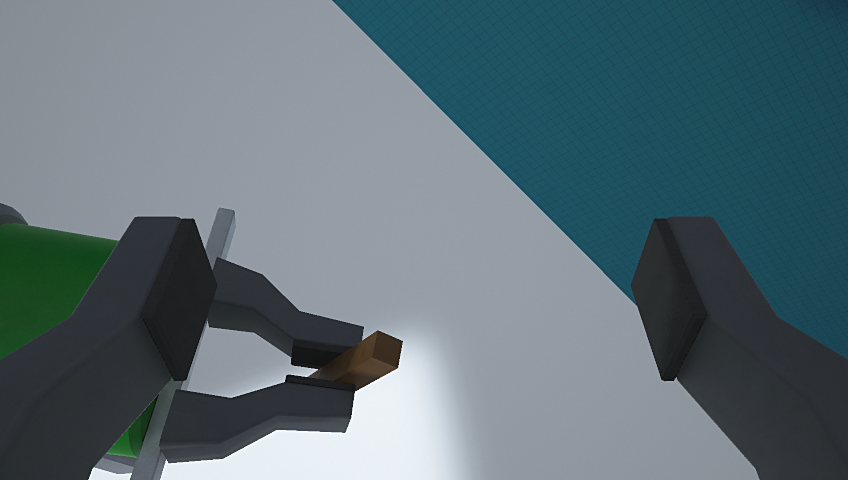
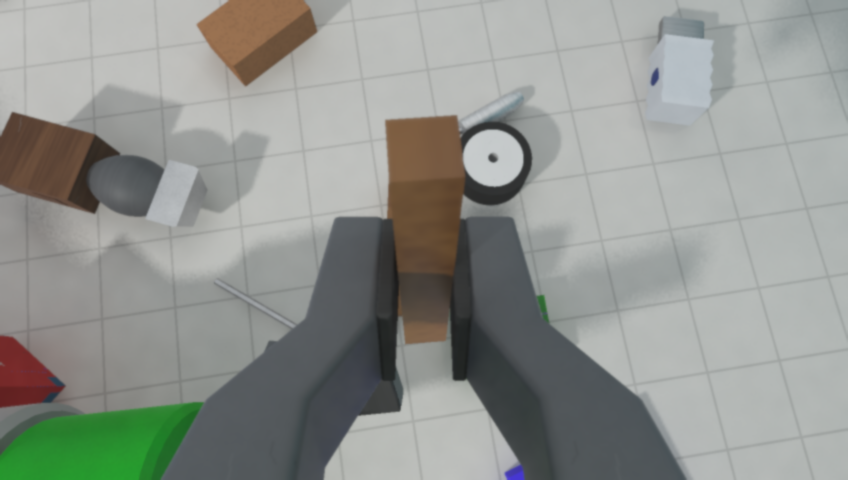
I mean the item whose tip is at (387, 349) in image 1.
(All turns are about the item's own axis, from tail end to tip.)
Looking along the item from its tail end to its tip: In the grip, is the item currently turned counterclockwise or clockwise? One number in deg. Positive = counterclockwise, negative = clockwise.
5
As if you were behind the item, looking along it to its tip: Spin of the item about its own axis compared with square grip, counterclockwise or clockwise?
counterclockwise
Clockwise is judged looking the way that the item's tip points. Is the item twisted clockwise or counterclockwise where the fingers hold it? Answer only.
counterclockwise
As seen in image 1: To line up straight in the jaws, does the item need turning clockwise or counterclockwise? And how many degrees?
5 deg counterclockwise
